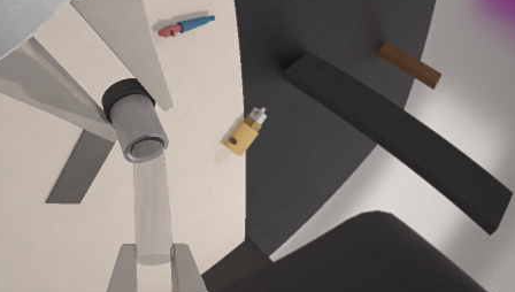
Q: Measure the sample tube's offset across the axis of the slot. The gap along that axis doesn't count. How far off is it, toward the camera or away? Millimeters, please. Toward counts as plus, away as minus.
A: +2 mm
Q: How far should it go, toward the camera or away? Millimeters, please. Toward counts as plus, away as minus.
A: -2 mm
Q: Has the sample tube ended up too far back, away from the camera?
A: No
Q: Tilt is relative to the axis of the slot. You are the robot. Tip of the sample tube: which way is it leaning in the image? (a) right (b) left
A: a
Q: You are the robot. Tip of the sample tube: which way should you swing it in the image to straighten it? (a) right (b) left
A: b
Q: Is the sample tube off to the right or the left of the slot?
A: It's off to the right.
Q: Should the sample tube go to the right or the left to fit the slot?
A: It should go to the left.
